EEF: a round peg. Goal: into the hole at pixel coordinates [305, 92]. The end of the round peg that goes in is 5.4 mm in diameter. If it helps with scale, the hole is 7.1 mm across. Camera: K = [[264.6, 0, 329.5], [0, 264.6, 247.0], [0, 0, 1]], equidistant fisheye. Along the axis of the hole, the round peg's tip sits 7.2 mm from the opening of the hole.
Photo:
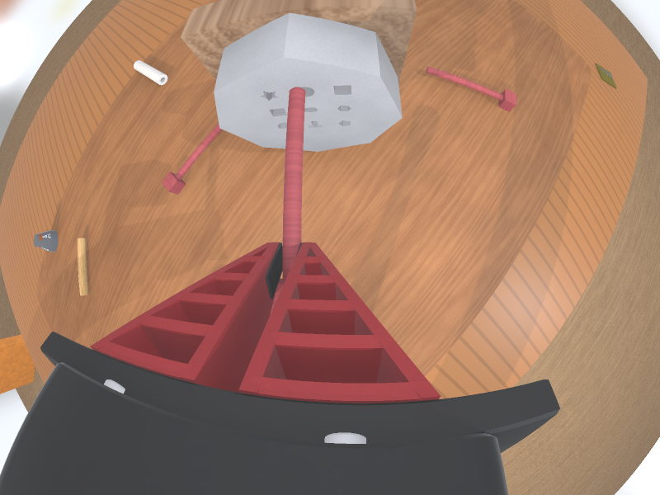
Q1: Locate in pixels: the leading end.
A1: (297,90)

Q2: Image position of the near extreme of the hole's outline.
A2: (305,87)

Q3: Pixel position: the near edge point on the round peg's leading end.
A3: (297,87)

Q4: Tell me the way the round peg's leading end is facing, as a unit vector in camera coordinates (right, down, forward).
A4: [0.00, -1.00, 0.01]

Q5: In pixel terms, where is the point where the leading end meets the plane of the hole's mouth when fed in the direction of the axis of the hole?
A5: (298,74)

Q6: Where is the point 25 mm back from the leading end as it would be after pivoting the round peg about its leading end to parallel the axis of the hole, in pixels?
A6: (293,158)

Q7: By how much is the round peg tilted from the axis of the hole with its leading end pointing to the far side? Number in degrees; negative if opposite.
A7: 0

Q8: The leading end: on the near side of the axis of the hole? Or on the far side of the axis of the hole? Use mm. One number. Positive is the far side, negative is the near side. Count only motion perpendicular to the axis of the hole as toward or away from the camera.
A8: -12

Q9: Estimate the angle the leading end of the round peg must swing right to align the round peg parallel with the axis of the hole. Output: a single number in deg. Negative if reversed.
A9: 0
